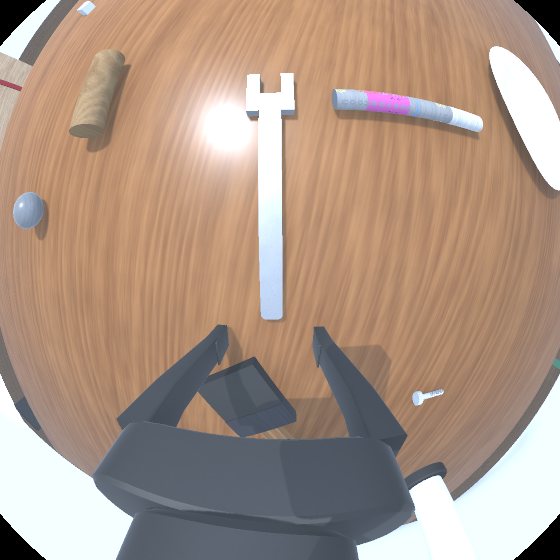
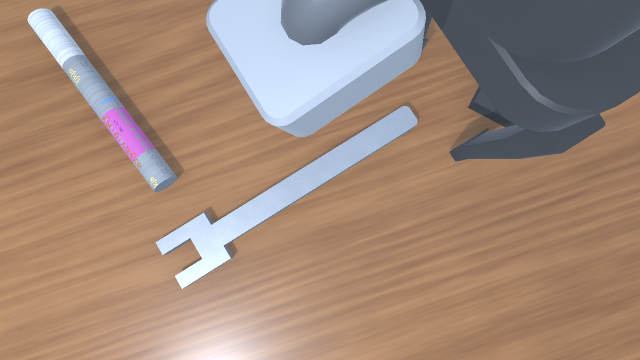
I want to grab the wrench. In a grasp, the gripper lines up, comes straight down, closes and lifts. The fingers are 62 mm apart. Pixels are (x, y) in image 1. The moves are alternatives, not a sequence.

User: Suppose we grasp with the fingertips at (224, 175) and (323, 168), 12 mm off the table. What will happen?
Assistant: The fingers miss it, and close on air.

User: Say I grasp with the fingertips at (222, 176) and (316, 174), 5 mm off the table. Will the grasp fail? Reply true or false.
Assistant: false

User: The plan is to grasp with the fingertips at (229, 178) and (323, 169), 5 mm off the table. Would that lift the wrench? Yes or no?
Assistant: Yes

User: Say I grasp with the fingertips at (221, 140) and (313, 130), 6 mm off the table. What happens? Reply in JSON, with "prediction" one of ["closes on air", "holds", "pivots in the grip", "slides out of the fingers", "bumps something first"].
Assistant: {"prediction": "holds"}
